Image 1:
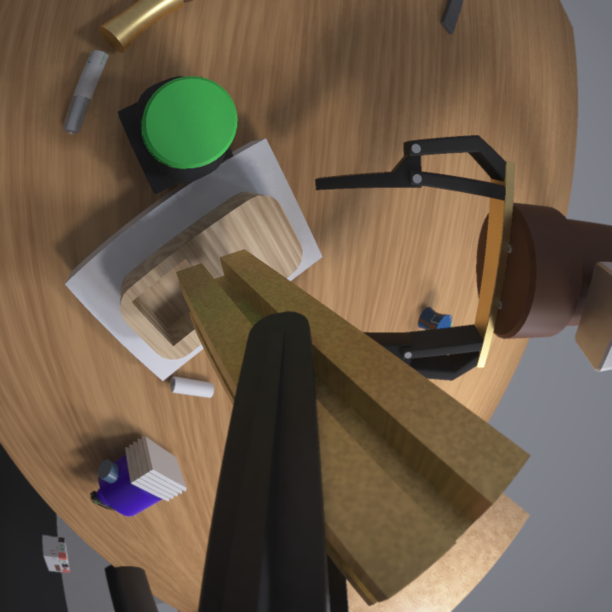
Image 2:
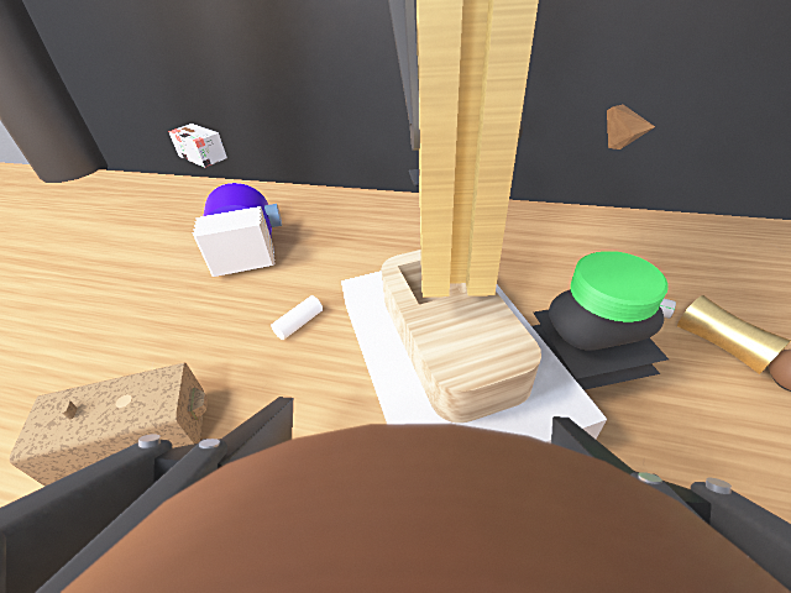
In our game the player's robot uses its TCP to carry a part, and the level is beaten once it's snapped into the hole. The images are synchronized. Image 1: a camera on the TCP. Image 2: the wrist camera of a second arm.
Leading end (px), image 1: (219, 292)
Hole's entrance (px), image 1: (178, 304)
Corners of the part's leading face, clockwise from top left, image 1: (175, 272), (244, 249), (257, 309), (196, 333)
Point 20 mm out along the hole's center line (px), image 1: (186, 324)
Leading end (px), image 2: (455, 273)
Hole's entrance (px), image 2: (437, 276)
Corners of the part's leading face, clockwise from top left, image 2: (420, 254), (484, 252), (494, 295), (422, 297)
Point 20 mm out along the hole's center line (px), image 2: (438, 243)
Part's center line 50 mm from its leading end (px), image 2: (461, 166)
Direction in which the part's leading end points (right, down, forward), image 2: [0.05, 0.74, 0.67]
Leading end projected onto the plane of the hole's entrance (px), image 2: (453, 300)
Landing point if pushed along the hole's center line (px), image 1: (209, 279)
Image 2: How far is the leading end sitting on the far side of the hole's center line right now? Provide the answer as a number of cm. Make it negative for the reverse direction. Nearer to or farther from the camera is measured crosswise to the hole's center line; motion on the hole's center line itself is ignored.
-1.7
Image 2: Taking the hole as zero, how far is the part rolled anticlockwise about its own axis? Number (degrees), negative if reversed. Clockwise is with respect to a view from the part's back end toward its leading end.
-19
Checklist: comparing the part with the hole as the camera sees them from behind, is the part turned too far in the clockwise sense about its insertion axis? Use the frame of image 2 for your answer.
Yes
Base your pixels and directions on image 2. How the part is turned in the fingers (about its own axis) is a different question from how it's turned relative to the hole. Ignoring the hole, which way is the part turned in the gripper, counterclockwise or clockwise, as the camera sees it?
It's turned clockwise in the gripper.
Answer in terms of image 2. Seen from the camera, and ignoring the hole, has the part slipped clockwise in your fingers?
Yes
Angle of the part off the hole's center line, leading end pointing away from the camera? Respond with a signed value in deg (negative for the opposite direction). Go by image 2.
0
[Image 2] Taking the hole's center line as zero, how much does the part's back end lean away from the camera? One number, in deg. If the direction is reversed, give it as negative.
0
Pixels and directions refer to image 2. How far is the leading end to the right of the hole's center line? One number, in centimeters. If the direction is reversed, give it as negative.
+0.8
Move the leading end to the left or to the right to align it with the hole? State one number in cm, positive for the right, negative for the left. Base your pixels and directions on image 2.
-0.8
